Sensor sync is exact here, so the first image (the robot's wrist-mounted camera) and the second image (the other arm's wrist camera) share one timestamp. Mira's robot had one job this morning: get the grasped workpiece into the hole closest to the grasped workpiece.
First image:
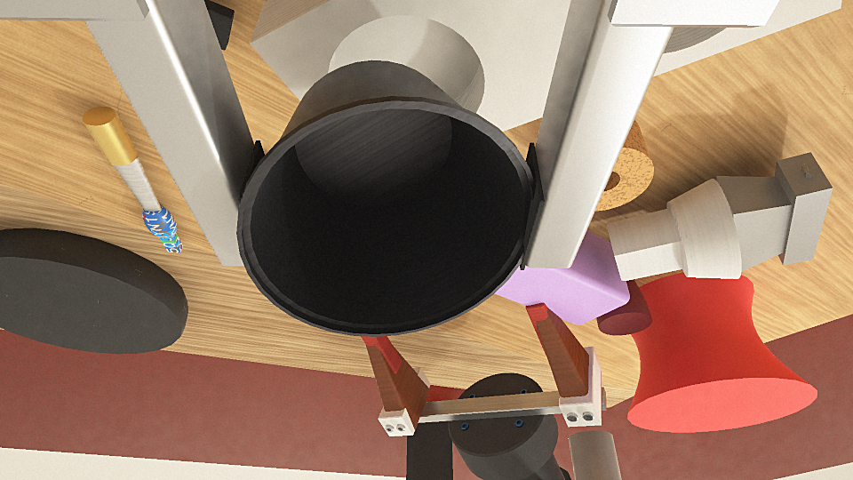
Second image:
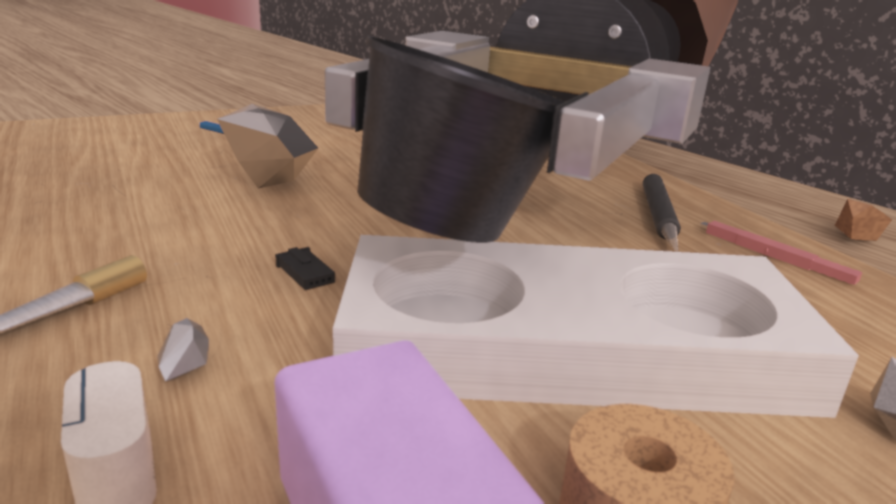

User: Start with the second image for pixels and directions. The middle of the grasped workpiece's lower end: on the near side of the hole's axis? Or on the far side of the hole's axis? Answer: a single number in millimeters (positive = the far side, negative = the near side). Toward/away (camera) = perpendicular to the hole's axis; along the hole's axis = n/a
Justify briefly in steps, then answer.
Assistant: The second image: leading end at [429, 211], hole at [449, 283]
The first image: leading end at [375, 140], hole at [406, 88]
Let g be the gap along the axis, d the offset away from the second image's camera, and s the offset to the right in the second image
s ≈ -7.7 mm
In the second image it looks 22.3 mm out along the axis: 0.88 g + 0.47 d + 0.01 s = 22.3
In the first image it looks 14.8 mm out along the axis: 0.61 g - 0.68 d - 0.4 s = 14.8
Solving: g = 23.4 mm, d = 3.8 mm
Answer: 3.8

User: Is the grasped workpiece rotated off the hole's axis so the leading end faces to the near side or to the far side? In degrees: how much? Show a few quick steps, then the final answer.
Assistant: If it were straight, the grasped workpiece would be seen about 68° from end-on
It's seen about 76° from end-on
Its tail end leans 76 - 68 = 8° to the far side, so its leading end points to the near side
Answer: Near side, 8°

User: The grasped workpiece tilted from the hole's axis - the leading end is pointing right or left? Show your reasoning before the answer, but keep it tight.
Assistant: Leading end at [429, 211]
30 mm back along its center line: [459, 120]
If it were straight, that would be at [434, 117]
The difference has a component of 25.9 px right
At about 3.34 px/mm, that's 25.9 / 3.34 = 7.8 mm
Its tail end leans asin(7.8 / 30) = 15° that way, so its leading end points left
Answer: Left

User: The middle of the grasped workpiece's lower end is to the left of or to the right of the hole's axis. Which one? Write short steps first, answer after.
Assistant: Leading end at [429, 211], hole at [449, 283]
Gap along the axis ≈ 23.3 mm
Pushed straight in, it lands at [426, 276]
Its miss has a component of 23.5 px left
Scale that way ≈ 3.05 px/mm
Offset = 23.5 / 3.05 = 7.7 mm
Answer: Left

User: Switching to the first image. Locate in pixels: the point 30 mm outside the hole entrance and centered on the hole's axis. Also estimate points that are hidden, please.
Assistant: [403, 157]

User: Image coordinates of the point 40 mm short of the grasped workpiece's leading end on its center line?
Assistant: [392, 227]

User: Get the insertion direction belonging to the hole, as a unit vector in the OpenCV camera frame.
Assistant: [0.00, -0.81, 0.58]

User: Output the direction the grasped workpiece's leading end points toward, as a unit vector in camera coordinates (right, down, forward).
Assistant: [-0.17, -0.64, 0.74]

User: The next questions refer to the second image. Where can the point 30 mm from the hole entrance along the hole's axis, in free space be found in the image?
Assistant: [454, 197]

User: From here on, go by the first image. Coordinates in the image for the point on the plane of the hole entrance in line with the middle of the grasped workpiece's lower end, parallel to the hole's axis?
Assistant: [379, 89]
